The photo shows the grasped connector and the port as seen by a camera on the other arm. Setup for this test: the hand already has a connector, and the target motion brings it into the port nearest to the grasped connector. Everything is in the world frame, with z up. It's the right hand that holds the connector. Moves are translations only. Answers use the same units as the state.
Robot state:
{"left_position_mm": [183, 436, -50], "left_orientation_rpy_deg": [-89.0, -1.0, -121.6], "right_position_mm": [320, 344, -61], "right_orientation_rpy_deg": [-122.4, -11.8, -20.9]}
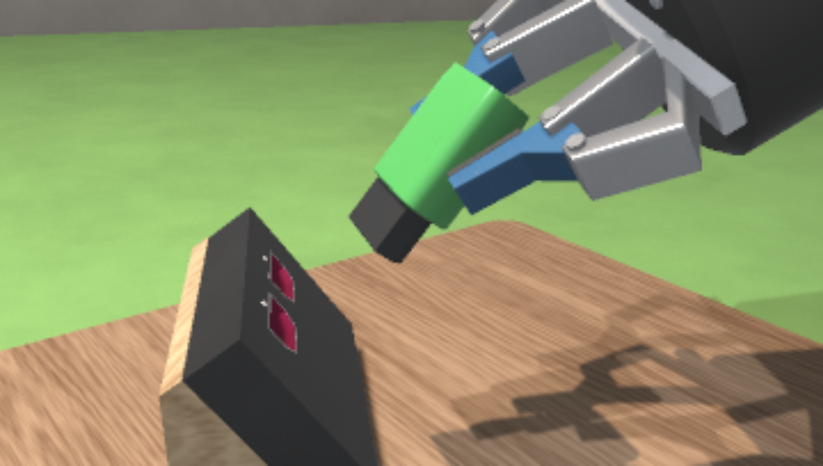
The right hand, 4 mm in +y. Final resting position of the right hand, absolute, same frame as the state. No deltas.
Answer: [320, 348, -61]
